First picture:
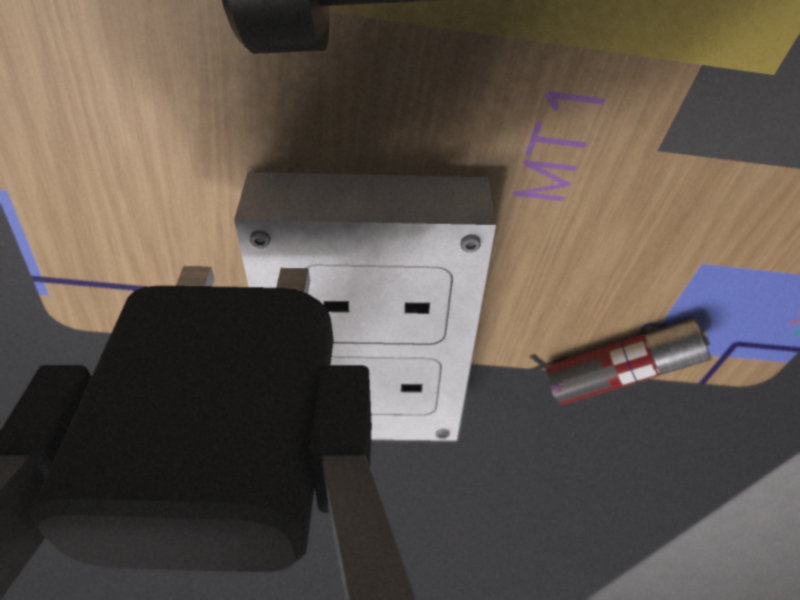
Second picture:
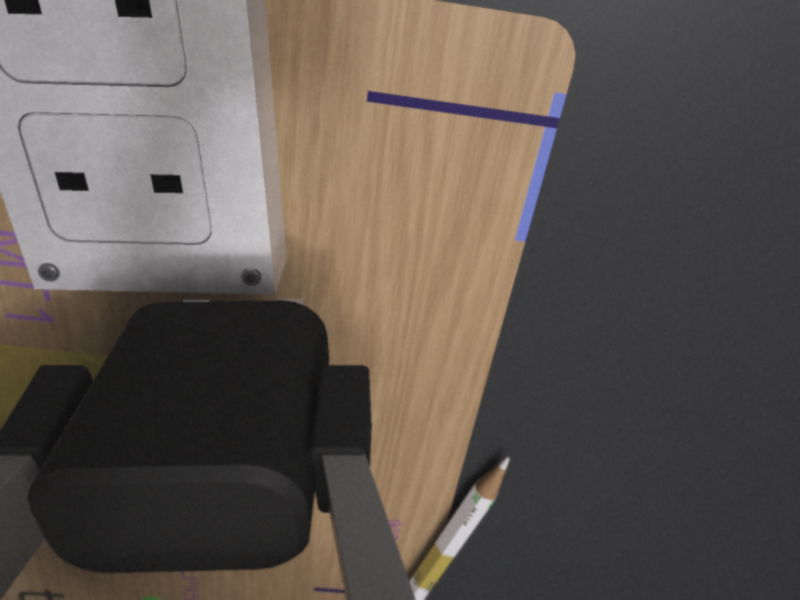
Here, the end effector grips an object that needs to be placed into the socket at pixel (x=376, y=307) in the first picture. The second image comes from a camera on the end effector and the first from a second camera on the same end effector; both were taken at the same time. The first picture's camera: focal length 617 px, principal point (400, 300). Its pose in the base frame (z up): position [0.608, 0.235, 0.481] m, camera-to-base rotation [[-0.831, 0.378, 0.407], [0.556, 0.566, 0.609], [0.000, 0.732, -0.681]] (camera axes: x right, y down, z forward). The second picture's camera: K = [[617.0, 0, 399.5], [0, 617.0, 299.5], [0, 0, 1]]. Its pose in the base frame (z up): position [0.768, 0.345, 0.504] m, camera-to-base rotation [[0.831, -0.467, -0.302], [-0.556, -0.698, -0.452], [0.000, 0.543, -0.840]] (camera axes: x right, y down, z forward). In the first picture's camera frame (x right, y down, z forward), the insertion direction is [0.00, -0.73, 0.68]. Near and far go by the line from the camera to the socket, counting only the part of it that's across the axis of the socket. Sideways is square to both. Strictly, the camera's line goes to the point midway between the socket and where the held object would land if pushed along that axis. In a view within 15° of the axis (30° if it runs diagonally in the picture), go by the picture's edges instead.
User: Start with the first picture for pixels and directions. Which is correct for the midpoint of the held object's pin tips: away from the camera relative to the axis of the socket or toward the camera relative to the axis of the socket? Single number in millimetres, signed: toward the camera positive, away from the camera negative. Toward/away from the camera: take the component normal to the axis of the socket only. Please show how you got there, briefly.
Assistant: The first picture: leading end at (247, 271), socket at (376, 307)
The second picture: leading end at (245, 305), socket at (119, 182)
Let g be the gap along the axis, d the offset away from the first picture's camera, and s the offset to the right in the first picture
s ≈ -32.6 mm
In the first picture it looks -7.1 mm out along the axis: 0.74 g + 0.67 d + 0.09 s = -7.1
In the second picture it looks 2.6 mm out along the axis: 0.53 g - 0.65 d + 0.54 s = 2.6
Solving: g = 13.0 mm, d = -20.5 mm
=> +20.5
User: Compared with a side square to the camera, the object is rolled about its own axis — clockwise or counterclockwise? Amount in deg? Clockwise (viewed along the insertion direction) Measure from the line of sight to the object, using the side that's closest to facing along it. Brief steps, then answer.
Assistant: Across its leading end, its midline runs from (186, 270) to (309, 273)
Square to the camera, that would run from (184, 254) to (308, 288)
So it's rolled about 21° counterclockwise
=> counterclockwise, 21°
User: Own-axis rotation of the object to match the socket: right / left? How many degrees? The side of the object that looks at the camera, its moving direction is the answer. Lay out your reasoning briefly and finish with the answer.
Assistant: Across its leading end, its midline runs from (186, 270) to (309, 273)
Matched to the socket, that would run from (185, 269) to (309, 274)
So it's rolled about 1° left
=> right, 1°
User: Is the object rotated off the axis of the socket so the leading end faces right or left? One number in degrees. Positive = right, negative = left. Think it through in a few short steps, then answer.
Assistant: Leading end at (247, 271)
50 mm back along its center line: (191, 474)
If it were straight, that would be at (199, 474)
The difference has a component of 8.1 px left
At about 5.98 px/mm, that's 8.1 / 5.98 = 1.4 mm
Its back end leans asin(1.4 / 50) = 2° that way, so its leading end points right
=> +2
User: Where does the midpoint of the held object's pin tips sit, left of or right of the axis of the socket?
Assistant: left
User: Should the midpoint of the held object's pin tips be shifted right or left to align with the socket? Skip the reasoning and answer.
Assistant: right
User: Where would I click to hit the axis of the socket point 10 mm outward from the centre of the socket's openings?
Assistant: (375, 335)
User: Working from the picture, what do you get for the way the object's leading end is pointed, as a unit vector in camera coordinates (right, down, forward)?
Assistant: [0.03, -0.73, 0.68]
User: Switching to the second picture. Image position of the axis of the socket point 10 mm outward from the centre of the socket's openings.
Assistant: (102, 200)
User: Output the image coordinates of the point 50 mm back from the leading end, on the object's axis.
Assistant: (191, 468)
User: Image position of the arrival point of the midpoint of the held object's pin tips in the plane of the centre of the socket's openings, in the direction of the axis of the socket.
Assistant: (255, 278)
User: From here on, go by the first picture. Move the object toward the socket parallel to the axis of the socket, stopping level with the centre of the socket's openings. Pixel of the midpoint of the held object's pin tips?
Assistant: (256, 235)
